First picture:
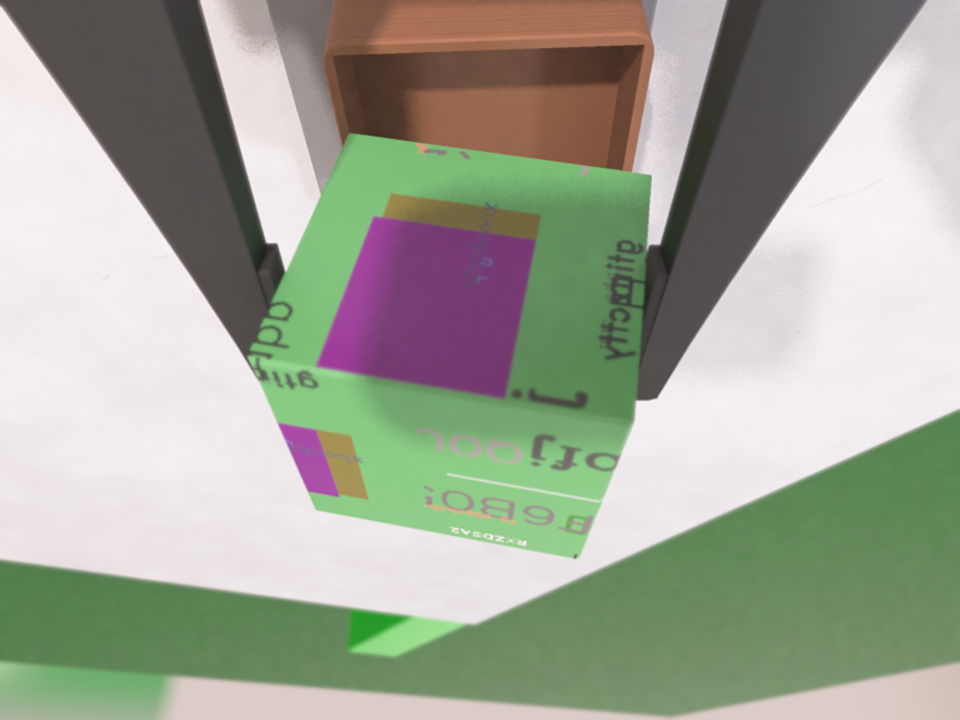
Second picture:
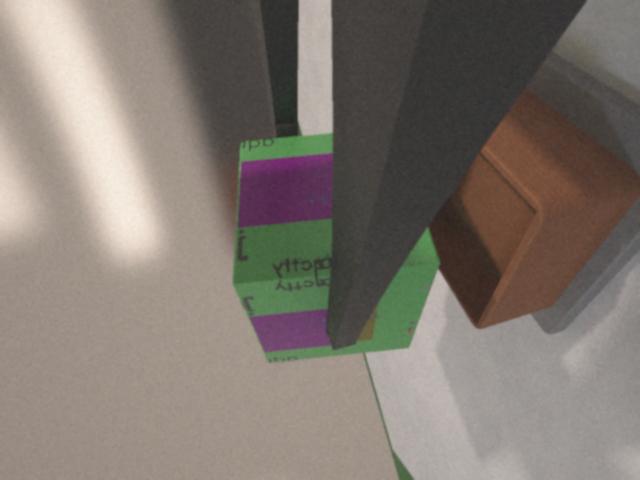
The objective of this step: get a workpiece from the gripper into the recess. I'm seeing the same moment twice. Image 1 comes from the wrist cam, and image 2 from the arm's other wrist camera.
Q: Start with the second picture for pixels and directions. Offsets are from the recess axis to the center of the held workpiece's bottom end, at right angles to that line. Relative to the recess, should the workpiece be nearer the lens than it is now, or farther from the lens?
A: Nearer
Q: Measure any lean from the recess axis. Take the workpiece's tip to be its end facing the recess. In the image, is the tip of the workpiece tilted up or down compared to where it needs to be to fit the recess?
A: down
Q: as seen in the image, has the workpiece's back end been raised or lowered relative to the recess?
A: it's been raised.
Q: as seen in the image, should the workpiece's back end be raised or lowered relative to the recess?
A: it should be lowered.
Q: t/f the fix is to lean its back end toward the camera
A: true
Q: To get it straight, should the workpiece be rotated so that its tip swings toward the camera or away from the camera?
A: Away from the camera
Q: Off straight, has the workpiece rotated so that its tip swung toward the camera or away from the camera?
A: Toward the camera
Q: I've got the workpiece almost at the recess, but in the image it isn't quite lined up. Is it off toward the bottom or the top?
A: bottom
